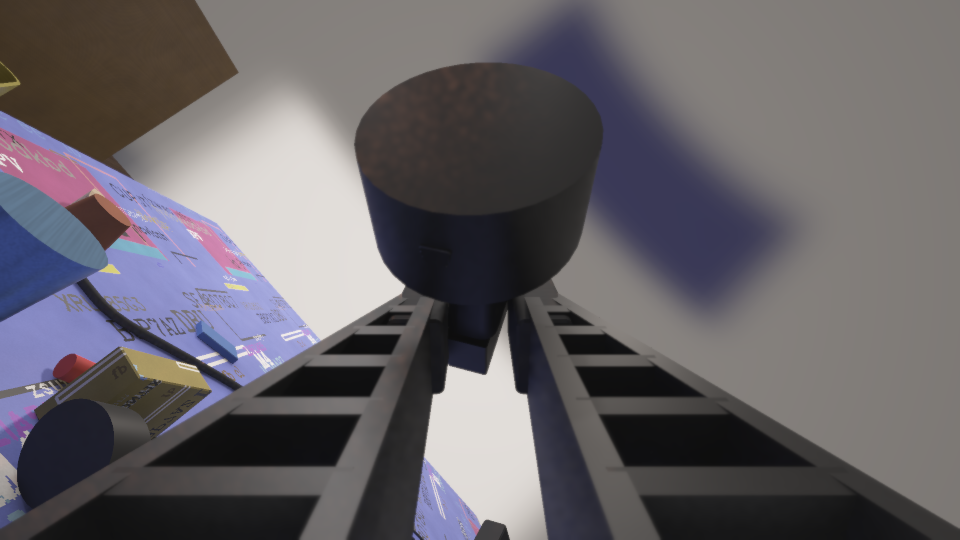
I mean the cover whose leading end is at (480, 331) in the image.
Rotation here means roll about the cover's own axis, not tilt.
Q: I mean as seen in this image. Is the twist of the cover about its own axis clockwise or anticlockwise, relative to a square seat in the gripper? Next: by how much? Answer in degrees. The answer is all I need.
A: clockwise, 17°
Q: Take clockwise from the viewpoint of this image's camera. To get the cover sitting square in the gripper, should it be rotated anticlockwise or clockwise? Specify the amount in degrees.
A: anticlockwise, 17°
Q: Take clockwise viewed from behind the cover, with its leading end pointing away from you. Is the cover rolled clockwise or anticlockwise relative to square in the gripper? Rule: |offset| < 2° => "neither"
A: clockwise
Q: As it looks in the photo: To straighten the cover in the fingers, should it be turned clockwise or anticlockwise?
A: anticlockwise
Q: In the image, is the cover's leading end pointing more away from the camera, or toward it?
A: away
